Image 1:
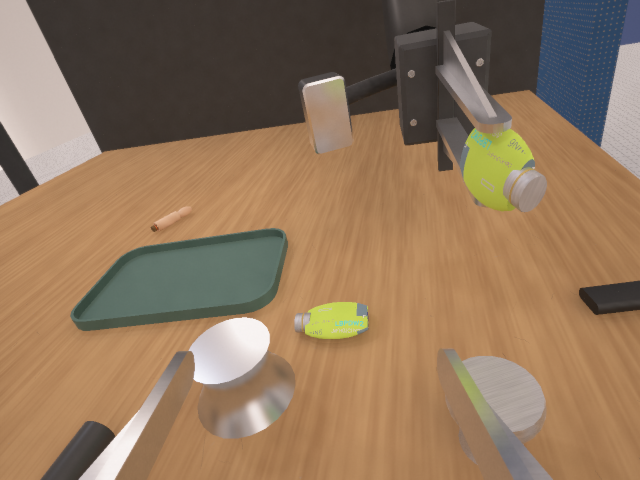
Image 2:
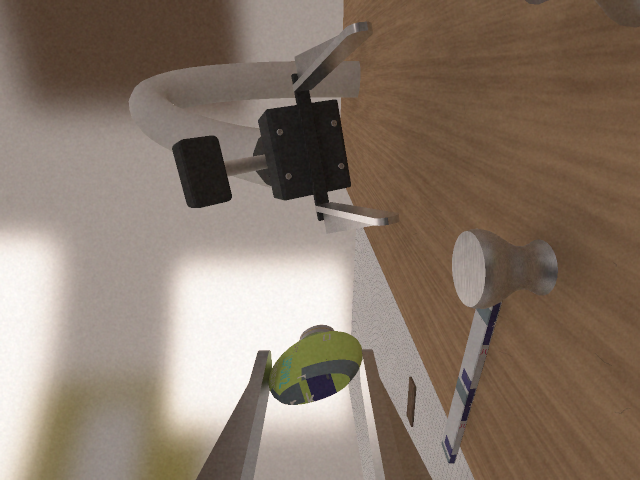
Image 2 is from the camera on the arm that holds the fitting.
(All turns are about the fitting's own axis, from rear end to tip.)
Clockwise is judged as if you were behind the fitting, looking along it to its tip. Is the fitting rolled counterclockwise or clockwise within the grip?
Counterclockwise
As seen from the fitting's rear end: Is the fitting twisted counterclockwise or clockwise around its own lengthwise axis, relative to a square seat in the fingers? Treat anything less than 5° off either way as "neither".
Counterclockwise
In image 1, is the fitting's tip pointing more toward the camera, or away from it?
Toward
